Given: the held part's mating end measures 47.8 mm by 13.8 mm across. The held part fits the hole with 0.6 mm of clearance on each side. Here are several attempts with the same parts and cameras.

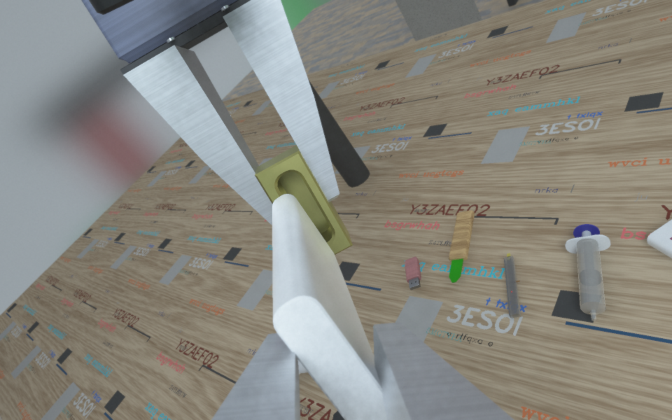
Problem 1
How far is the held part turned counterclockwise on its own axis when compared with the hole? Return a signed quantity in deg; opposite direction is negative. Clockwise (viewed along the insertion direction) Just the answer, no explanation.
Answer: 3.9
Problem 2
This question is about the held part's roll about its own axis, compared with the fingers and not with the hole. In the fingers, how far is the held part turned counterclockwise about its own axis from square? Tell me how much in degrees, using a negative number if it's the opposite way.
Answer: 29.4
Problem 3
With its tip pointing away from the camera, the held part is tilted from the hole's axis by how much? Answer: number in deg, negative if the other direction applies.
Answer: 2.8
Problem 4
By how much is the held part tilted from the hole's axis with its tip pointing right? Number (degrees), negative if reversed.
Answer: -2.8
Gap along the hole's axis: 27.8 mm

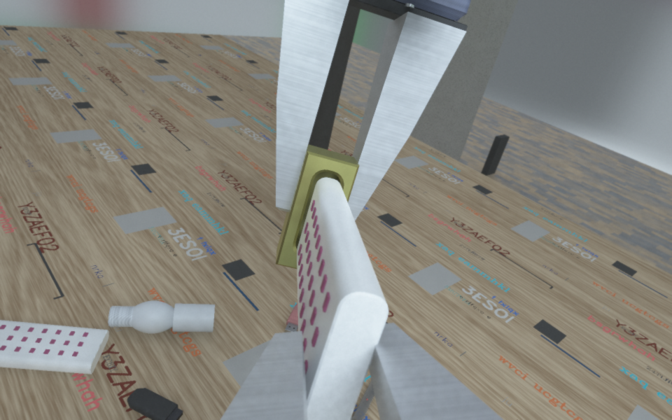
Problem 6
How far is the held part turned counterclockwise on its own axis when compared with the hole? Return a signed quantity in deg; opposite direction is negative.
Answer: 0.0
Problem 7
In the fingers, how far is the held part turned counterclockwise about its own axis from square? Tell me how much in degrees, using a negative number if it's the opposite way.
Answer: -19.3
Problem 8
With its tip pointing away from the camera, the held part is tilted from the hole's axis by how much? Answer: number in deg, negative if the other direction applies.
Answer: -0.1
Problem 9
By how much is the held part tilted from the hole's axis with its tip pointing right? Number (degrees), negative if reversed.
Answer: 0.1
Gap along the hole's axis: 7.6 mm

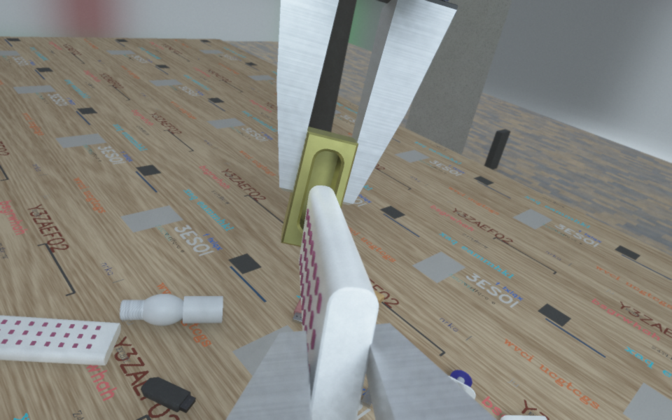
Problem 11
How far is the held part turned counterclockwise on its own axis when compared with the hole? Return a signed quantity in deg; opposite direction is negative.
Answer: 5.2
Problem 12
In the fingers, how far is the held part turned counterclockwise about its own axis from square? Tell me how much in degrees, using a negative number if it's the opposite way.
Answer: -12.0
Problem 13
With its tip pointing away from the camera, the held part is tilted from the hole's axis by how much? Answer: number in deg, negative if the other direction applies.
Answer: 1.7
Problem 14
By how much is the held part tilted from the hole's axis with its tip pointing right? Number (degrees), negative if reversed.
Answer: -0.5
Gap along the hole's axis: 20.3 mm

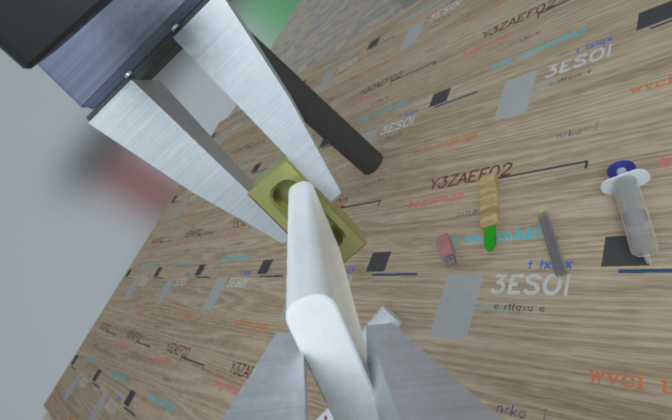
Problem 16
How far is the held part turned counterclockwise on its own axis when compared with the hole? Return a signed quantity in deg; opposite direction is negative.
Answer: -20.2
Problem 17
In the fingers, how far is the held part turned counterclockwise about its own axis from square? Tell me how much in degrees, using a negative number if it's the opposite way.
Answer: 18.4
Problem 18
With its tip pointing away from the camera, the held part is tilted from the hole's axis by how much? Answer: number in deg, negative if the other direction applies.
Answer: 0.4
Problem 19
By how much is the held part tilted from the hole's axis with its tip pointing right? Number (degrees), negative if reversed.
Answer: -0.2
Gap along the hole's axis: 9.4 mm

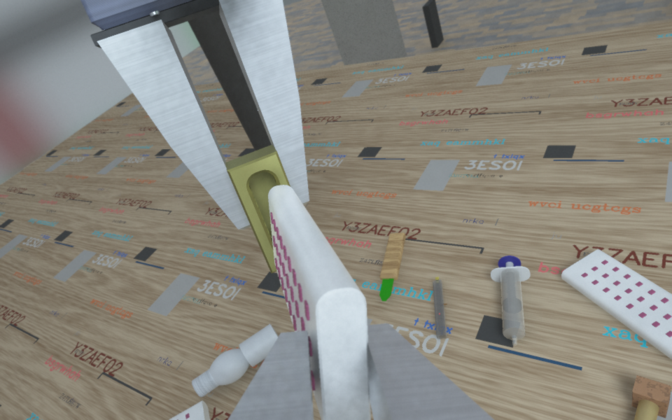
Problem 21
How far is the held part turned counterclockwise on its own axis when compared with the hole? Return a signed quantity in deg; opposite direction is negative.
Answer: -16.0
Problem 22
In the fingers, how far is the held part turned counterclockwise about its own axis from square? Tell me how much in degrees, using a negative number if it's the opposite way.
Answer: 0.2
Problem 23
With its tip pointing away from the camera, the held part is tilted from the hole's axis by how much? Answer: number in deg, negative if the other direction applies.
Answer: 1.3
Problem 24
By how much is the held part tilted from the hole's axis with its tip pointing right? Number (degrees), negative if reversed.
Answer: 0.1
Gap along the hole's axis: 20.9 mm

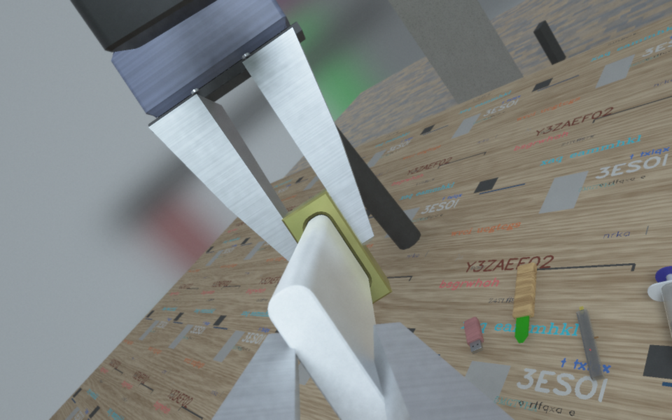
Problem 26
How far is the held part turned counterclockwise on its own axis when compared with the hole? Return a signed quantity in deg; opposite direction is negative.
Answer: 0.0
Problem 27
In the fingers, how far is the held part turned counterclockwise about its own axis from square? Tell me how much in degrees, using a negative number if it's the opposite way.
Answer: 29.5
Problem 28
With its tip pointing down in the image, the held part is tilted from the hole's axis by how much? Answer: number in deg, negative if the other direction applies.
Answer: -0.3
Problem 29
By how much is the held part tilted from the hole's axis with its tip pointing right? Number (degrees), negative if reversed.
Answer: 0.0
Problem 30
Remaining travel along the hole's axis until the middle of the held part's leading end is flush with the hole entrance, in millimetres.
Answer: Hard to tell when looking along the axis: probably 0 to 6 mm. A look from the side would settle it.

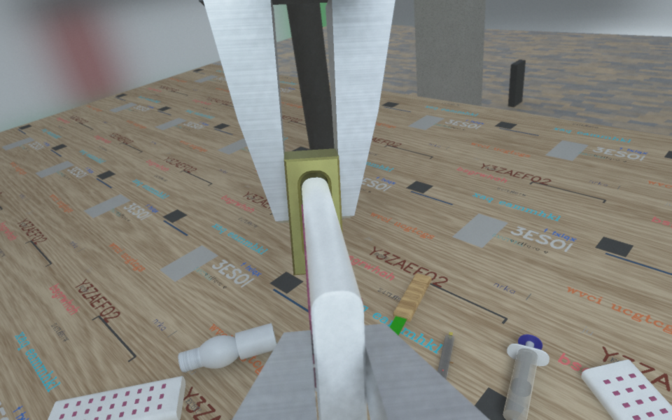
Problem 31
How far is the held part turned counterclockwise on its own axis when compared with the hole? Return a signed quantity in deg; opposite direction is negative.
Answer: 0.0
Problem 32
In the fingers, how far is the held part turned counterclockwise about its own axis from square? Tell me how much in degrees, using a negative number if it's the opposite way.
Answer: 0.0
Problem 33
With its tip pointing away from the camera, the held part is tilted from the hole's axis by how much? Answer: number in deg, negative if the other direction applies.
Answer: 0.0
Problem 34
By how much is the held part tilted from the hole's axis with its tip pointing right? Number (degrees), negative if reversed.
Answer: 0.0
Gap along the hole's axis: 6.7 mm
